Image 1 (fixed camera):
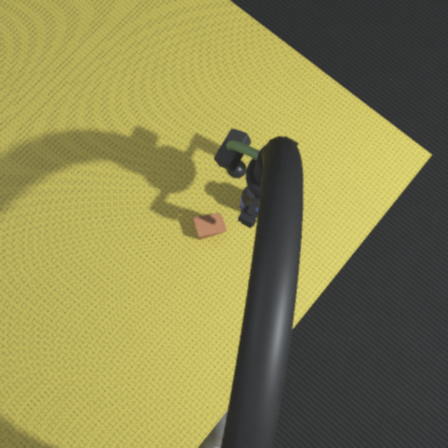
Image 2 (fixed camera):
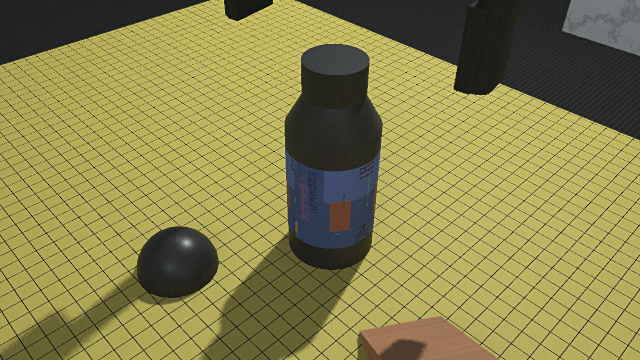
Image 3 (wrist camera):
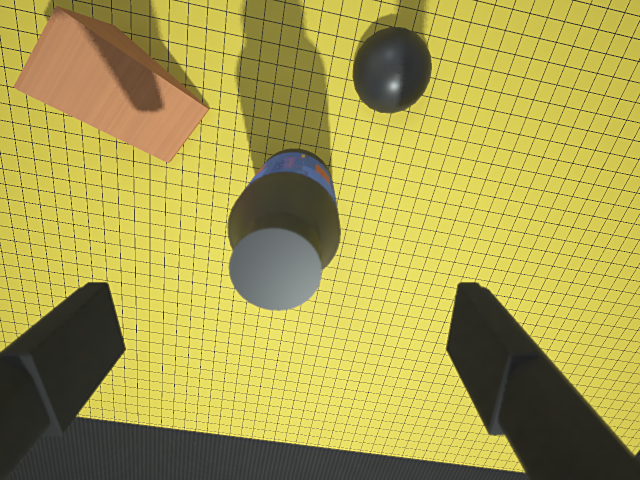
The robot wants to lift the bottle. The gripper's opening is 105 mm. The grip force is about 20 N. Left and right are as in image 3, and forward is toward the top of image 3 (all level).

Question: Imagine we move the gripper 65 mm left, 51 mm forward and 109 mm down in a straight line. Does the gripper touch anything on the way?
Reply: Yes.
